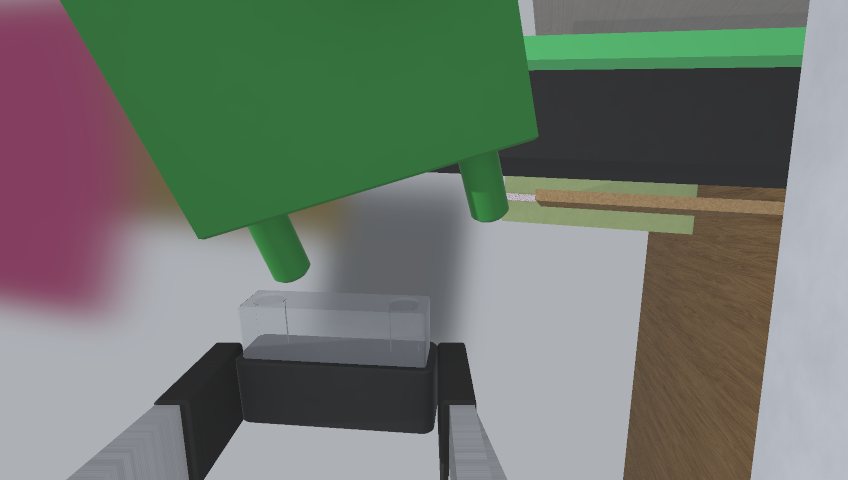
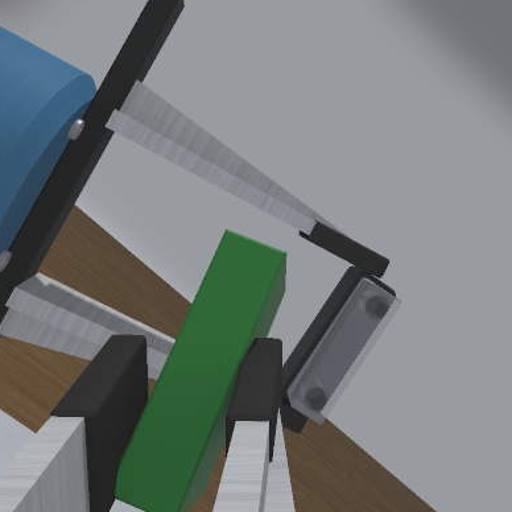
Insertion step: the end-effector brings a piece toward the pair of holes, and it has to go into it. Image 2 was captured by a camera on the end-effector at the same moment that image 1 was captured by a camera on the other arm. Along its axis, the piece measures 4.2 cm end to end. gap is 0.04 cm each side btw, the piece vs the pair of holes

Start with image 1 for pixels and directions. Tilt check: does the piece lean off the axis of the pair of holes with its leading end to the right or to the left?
right
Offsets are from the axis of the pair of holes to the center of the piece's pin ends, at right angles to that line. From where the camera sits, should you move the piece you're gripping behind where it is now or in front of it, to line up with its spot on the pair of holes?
Behind
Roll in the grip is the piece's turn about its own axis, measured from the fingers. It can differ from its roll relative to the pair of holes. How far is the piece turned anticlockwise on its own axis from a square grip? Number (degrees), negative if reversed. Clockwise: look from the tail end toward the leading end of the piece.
-20
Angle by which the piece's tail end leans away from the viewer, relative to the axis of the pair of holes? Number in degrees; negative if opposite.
-11
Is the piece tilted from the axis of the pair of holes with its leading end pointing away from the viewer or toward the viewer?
away
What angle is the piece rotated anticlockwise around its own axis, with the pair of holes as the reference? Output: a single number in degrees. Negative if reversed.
12
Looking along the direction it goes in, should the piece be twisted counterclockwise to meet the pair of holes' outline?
No.
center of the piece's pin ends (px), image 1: [392, 245]
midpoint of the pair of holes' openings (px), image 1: [335, 301]
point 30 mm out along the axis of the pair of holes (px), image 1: [325, 139]
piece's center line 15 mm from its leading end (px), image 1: [352, 132]
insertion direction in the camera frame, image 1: [0.01, 0.96, 0.28]
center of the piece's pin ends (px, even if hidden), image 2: [227, 379]
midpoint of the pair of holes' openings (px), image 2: [347, 353]
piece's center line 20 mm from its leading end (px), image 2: [217, 373]
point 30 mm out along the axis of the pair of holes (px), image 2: [376, 393]
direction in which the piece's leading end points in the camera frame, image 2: [-0.05, 0.32, 0.95]
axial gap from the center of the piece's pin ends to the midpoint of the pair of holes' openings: 18.2 mm
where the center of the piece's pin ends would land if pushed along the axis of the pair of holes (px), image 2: [227, 356]
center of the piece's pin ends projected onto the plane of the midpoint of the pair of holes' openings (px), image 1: [395, 371]
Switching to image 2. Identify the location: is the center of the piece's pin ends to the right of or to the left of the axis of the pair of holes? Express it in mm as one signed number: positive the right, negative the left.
-26.4
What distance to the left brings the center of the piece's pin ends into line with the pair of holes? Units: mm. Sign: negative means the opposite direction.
-26.4
